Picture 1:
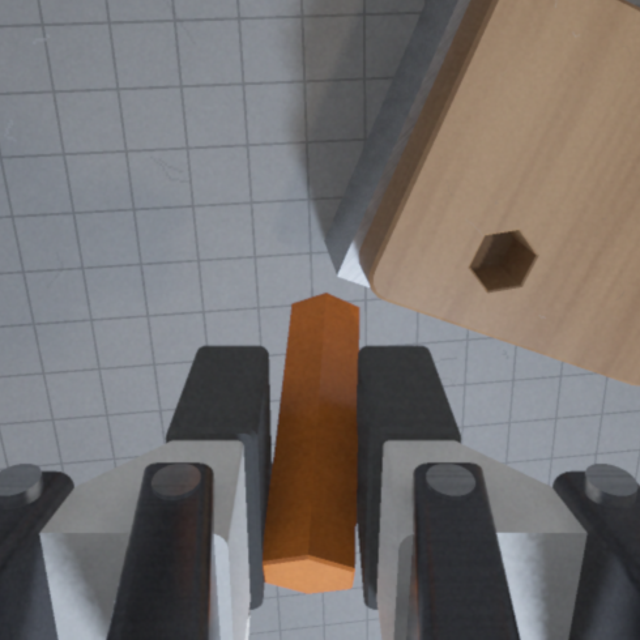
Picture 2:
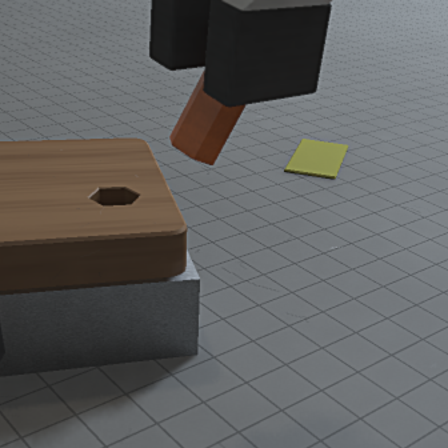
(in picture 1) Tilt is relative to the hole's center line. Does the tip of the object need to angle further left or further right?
Further left
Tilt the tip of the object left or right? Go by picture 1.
Left
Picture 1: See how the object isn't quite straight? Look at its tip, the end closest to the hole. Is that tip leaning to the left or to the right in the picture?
Right
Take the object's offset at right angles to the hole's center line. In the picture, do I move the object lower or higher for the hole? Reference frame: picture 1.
Move it lower in the picture.
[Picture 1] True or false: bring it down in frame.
True
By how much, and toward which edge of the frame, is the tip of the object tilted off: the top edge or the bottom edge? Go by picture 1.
25.5° toward the top edge
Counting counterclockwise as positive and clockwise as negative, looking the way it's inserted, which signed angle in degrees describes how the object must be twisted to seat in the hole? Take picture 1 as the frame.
-22.1°
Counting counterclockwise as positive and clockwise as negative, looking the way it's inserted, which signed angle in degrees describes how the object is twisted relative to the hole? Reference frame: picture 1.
22.1°
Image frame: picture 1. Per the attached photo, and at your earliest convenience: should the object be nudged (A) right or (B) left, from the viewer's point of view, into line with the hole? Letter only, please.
A
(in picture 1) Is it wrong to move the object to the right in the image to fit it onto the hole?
No
